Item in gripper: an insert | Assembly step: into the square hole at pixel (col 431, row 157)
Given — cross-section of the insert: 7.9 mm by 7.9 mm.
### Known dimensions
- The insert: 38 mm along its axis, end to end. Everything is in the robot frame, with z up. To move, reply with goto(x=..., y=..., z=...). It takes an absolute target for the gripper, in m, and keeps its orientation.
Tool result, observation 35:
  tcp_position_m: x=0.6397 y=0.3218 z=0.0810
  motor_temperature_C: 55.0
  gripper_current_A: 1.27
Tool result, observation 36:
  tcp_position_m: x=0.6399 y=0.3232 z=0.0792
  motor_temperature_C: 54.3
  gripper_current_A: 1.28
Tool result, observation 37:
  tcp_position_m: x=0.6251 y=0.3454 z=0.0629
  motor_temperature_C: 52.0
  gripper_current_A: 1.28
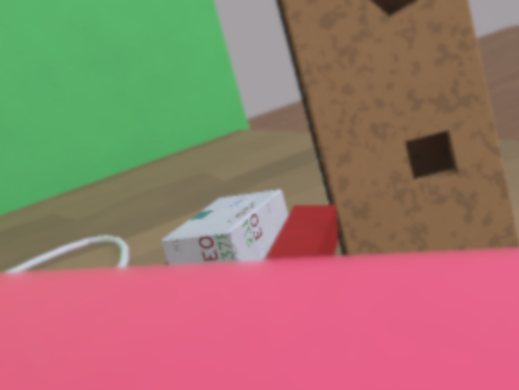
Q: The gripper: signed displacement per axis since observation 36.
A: x=-0.0148 y=0.0222 z=-0.0163
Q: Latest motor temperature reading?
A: 52.0 C
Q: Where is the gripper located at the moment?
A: x=0.6251 y=0.3454 z=0.0629
